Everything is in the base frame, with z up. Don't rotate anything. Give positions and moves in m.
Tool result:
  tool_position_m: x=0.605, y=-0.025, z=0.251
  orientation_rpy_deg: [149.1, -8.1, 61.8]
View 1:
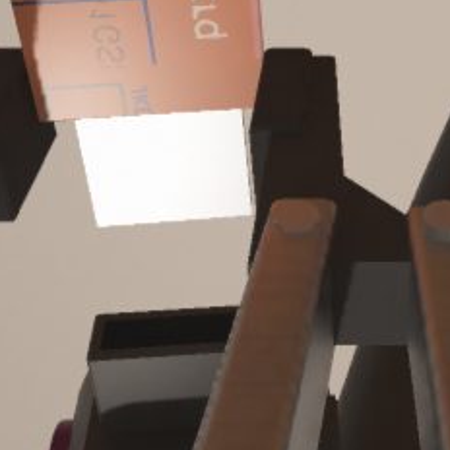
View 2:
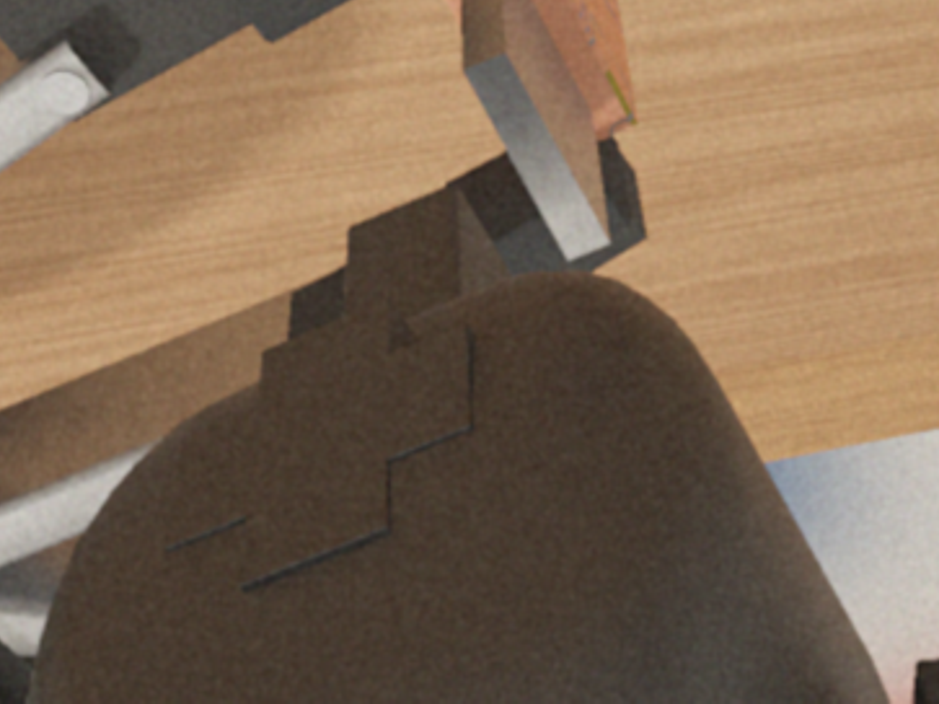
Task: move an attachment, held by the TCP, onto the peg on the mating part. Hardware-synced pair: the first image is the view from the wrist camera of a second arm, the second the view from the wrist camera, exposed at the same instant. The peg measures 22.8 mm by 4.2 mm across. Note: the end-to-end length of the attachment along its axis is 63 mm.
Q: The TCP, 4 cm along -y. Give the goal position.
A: x=0.605, y=-0.065, z=0.251
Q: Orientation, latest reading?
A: [149.1, -8.1, 61.8]
